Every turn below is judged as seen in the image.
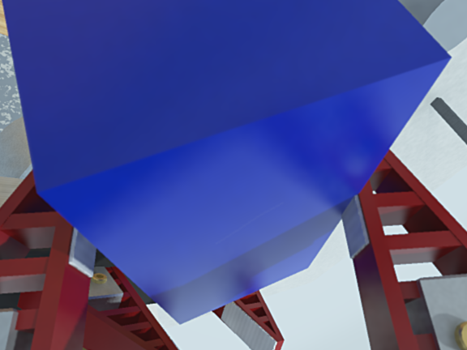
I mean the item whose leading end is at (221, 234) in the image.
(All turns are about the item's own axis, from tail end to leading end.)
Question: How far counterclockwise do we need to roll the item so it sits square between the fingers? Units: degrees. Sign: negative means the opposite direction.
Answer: -19

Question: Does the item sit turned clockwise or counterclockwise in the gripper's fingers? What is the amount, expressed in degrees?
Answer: Counterclockwise, 19°
